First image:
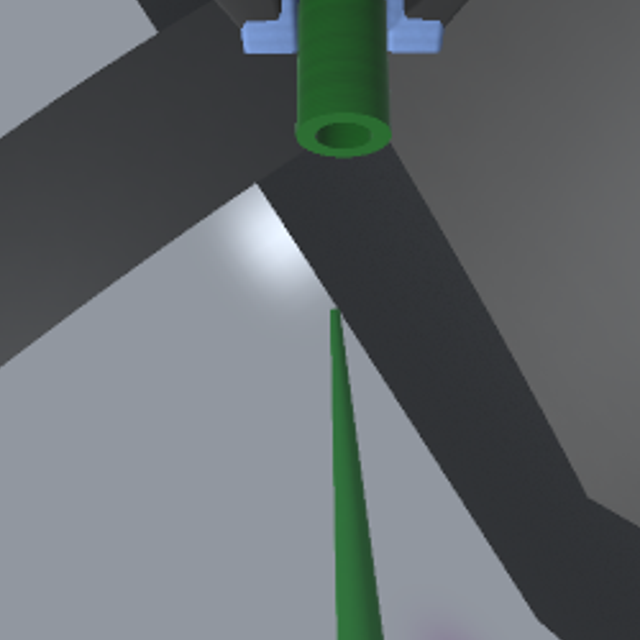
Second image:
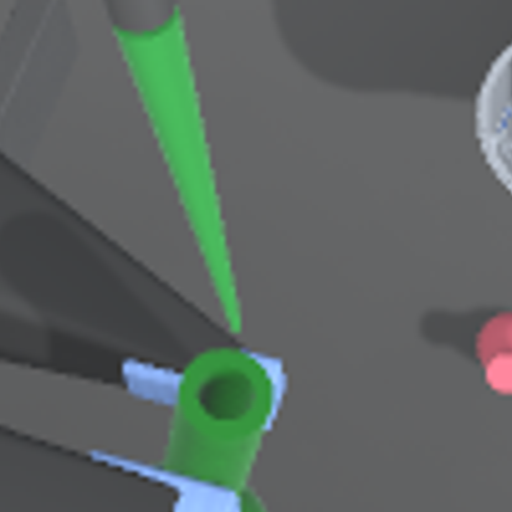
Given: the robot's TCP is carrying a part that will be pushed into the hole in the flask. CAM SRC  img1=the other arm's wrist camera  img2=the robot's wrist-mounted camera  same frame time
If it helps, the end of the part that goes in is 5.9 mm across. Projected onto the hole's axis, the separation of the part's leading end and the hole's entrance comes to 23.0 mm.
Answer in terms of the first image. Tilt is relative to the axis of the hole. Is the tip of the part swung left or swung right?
It's swung left.
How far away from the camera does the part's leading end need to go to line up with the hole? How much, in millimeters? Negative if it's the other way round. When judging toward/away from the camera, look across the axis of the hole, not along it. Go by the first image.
1
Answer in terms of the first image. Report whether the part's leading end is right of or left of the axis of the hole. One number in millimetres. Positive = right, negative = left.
-1
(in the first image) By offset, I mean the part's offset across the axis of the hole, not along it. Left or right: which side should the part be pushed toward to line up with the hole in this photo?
right
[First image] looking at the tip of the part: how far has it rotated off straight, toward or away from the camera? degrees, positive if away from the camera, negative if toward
+16°
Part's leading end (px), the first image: (335, 310)
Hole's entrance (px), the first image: (343, 136)
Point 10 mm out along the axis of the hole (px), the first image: (344, 209)
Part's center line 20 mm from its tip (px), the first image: (347, 475)
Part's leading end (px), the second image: (236, 327)
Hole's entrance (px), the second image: (226, 393)
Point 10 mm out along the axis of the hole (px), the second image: (234, 364)
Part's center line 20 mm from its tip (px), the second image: (206, 223)
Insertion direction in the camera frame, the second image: [0.03, 0.42, 0.91]
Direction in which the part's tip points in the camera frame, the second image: [0.26, 0.55, 0.79]
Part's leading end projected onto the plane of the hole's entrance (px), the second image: (217, 400)
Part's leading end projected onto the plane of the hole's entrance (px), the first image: (334, 133)
